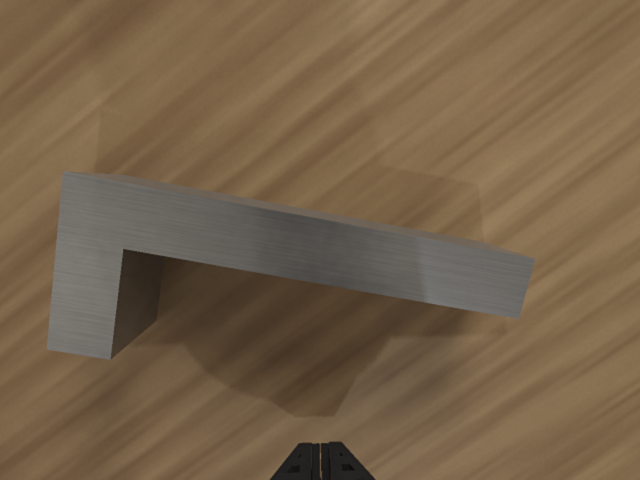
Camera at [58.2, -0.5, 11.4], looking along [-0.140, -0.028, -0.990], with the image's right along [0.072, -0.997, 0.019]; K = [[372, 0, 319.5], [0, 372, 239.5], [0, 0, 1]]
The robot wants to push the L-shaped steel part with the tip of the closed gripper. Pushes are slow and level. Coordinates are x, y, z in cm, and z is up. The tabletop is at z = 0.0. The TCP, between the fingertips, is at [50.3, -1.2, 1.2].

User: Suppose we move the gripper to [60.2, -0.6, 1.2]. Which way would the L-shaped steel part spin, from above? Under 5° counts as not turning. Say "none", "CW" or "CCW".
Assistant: CCW
